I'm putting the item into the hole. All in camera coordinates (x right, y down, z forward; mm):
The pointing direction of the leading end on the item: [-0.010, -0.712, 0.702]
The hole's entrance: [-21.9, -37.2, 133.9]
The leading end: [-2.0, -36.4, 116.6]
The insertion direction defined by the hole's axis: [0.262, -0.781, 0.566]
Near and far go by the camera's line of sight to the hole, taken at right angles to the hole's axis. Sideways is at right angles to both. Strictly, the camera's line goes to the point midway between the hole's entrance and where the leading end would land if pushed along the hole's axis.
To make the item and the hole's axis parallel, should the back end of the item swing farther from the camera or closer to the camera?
farther
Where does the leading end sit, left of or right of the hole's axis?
right
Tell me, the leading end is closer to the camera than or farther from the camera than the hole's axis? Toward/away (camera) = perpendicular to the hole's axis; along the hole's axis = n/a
closer
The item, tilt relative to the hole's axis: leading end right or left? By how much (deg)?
left, 10.1 degrees
